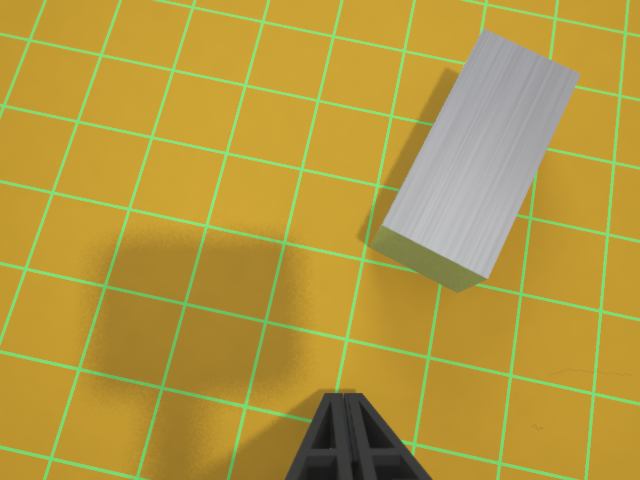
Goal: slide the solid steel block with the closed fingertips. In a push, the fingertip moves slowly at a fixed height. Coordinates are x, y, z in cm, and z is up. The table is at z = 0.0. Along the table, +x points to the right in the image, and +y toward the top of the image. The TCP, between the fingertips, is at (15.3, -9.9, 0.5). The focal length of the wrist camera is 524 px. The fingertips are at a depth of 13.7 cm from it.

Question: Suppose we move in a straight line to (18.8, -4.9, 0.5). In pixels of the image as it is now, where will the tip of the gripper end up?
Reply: (464, 229)

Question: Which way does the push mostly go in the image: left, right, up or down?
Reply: up

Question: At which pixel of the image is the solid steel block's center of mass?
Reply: (470, 164)

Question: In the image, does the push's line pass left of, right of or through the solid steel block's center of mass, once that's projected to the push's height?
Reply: Right of it

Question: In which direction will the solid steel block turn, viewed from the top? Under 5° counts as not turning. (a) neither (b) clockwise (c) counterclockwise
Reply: c

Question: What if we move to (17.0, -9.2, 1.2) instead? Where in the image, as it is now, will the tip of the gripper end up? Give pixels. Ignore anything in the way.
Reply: (413, 388)
